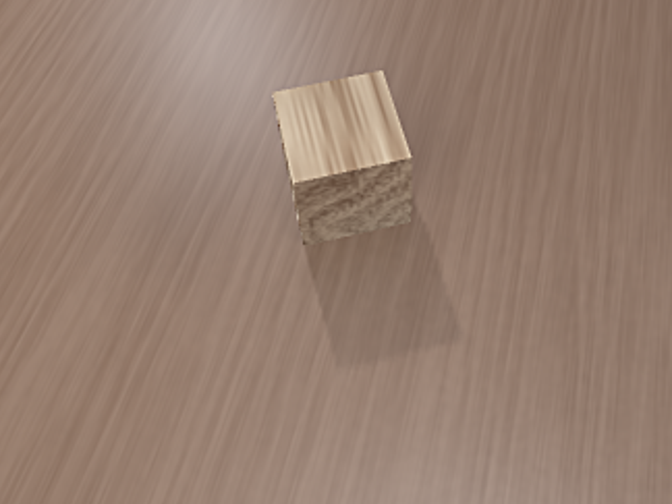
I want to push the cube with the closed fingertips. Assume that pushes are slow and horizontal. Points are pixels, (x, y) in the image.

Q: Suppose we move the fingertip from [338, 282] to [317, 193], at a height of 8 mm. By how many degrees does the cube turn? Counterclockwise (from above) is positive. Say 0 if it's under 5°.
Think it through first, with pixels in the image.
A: In the image, it goes mostly up.
The center of mass is at [343, 158]. Projected to the push's height, it's at [344, 175].
The push's line passes left of the center of mass.
Pushing up, left of the center of mass, turns it clockwise.
Answer: -27
